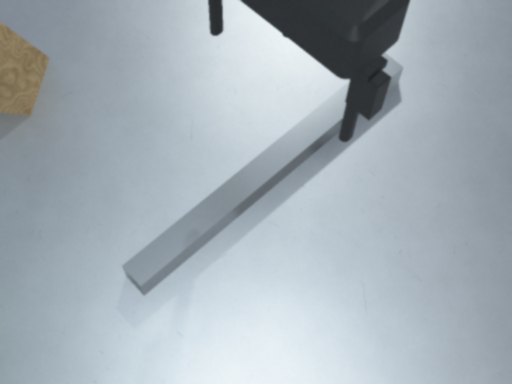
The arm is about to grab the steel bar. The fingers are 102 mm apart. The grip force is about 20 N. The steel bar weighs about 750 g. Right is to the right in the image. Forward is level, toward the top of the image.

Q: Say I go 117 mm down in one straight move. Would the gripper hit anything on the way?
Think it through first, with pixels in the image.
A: Path of the gripper's tip: (278, 82) to (271, 175)
Height above the table: 105 mm to -12 mm
After 106 mm, a finger hits the table at (325, 212).
Answer: Yes
